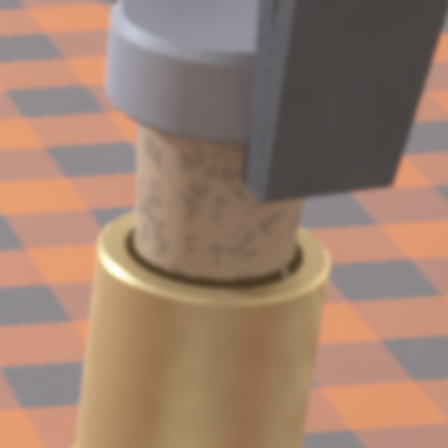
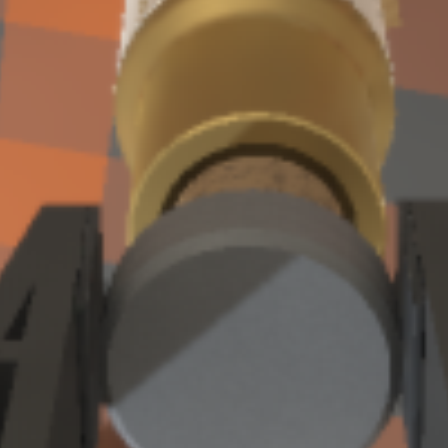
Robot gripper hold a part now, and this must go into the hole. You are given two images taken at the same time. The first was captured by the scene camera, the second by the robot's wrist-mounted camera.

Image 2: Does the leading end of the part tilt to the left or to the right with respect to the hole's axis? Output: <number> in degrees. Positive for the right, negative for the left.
+2.1

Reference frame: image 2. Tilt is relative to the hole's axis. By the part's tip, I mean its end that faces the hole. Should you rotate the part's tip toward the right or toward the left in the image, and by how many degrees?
Toward the left, 2.1°
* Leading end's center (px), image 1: (214, 245)
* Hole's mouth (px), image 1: (213, 249)
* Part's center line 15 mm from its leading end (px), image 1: (228, 108)
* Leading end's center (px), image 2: (257, 238)
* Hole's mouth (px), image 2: (257, 236)
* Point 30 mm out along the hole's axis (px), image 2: (260, 395)
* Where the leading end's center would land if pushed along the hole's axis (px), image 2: (257, 236)
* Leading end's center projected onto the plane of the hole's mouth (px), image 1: (213, 249)
